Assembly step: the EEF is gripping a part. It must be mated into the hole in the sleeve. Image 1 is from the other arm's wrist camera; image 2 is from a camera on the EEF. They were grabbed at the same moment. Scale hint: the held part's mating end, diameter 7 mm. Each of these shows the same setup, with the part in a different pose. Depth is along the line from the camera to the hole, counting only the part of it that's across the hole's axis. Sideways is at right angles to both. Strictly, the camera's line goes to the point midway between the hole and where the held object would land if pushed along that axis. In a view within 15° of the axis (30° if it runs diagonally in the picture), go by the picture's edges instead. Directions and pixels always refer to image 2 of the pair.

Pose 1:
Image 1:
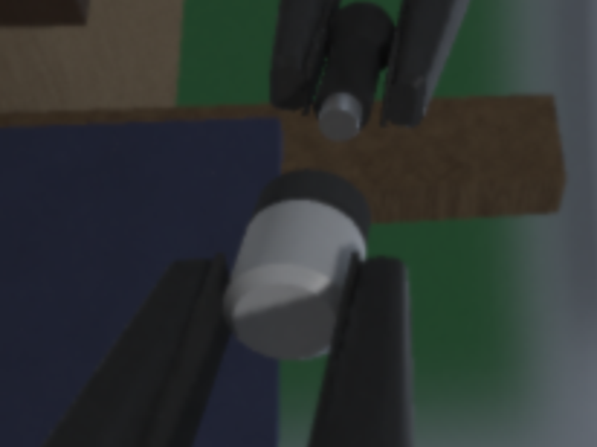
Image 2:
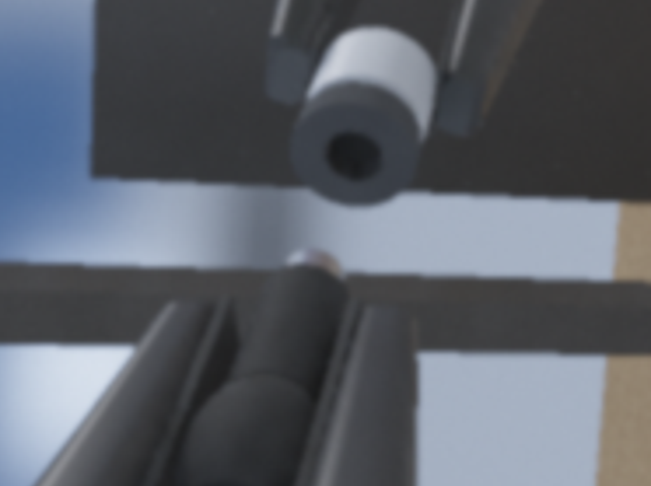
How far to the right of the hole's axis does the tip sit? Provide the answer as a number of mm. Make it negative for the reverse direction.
0.0
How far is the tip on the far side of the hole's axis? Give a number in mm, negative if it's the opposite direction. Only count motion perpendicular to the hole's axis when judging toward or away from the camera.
0.0
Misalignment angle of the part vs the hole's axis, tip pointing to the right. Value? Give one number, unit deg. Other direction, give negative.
0
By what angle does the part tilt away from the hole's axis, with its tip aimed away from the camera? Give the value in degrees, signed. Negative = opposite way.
0
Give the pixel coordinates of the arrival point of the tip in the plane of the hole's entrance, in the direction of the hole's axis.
(353, 156)

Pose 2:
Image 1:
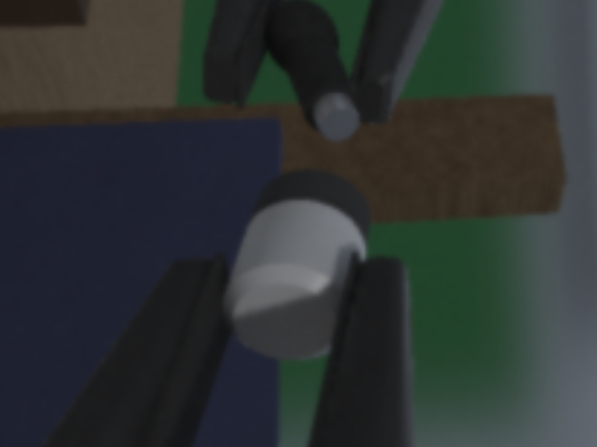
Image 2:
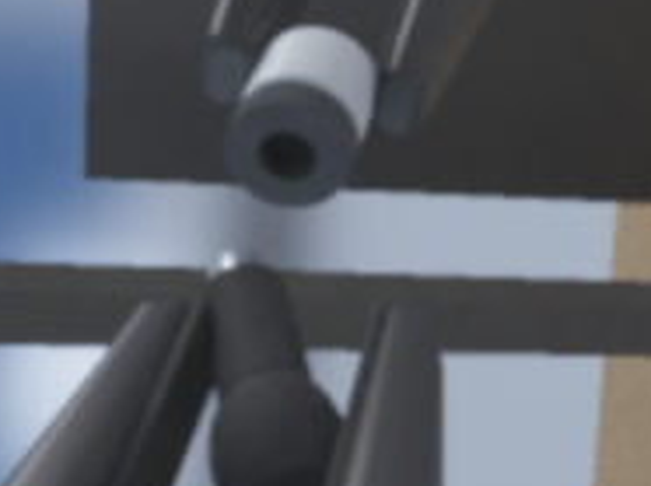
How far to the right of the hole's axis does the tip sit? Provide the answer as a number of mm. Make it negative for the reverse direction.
-0.2
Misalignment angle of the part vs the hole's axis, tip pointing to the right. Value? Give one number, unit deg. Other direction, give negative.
-20
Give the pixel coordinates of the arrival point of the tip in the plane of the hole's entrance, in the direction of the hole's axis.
(286, 156)

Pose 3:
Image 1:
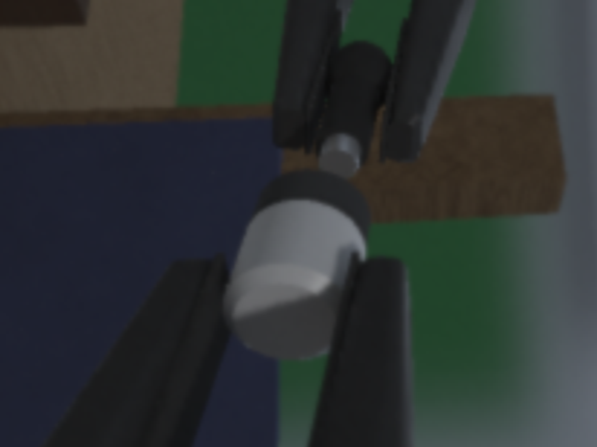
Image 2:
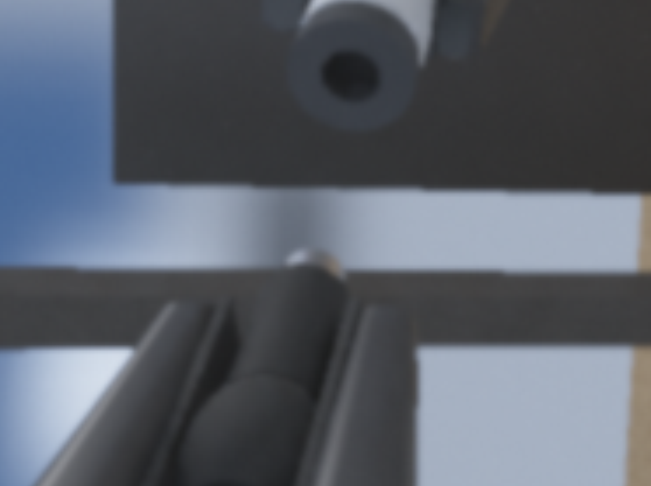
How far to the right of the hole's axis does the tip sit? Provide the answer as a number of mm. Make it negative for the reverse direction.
3.9
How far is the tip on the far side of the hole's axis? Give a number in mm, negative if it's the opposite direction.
10.1
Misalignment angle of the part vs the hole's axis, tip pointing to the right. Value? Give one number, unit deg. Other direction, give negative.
0
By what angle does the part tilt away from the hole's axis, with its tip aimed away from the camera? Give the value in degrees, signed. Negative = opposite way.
0
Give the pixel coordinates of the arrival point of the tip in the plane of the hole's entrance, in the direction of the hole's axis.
(357, 143)
